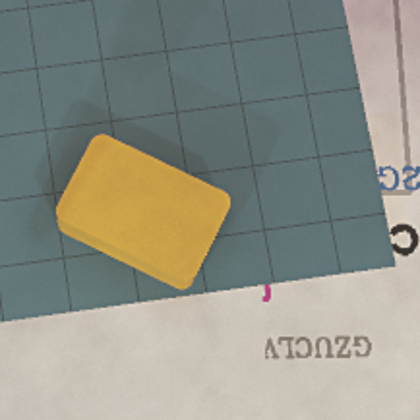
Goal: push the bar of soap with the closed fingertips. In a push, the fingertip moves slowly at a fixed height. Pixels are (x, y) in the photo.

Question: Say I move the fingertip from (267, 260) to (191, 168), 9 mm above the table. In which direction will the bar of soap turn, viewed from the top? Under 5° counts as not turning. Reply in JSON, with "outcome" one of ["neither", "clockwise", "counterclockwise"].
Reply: {"outcome": "counterclockwise"}
